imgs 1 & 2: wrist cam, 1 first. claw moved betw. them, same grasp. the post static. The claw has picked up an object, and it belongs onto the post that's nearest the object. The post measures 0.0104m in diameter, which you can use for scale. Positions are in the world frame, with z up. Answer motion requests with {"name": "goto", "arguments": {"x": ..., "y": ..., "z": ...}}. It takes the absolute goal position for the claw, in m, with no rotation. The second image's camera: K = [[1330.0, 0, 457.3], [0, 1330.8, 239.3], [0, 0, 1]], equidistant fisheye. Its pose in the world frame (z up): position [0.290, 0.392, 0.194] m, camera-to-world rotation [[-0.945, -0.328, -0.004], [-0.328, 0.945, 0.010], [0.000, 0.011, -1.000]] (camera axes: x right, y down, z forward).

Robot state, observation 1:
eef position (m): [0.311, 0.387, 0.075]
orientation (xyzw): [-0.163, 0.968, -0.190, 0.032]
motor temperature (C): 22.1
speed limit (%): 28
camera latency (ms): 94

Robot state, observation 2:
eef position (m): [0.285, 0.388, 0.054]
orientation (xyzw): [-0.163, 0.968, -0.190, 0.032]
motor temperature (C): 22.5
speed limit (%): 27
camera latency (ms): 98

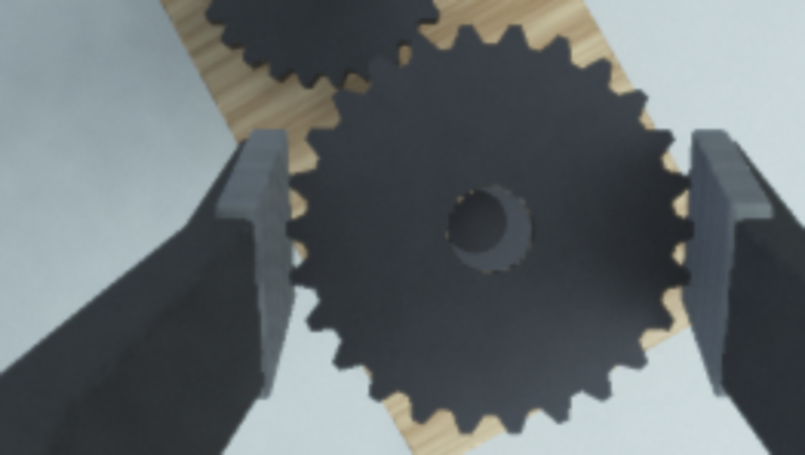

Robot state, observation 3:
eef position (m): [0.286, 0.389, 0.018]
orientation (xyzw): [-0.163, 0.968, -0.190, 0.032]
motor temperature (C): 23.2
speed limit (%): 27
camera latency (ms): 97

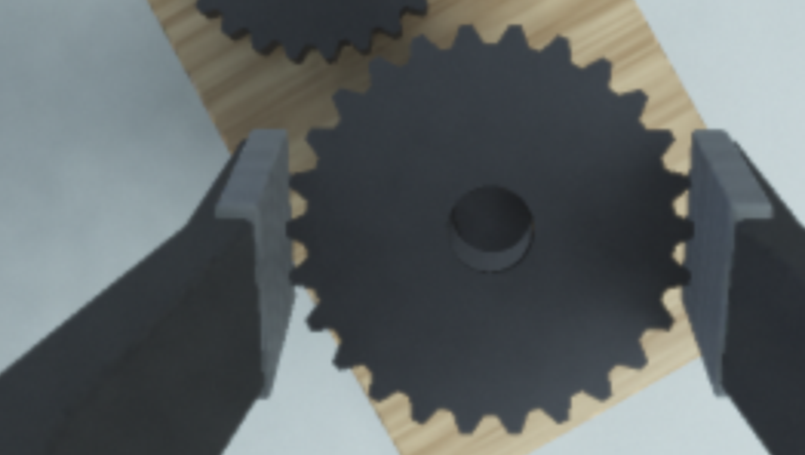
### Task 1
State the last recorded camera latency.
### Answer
97 ms

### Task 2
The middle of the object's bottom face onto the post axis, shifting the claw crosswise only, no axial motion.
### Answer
{"name": "goto", "arguments": {"x": 0.286, "y": 0.387, "z": 0.018}}

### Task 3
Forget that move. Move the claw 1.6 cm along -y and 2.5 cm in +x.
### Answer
{"name": "goto", "arguments": {"x": 0.311, "y": 0.373, "z": 0.018}}
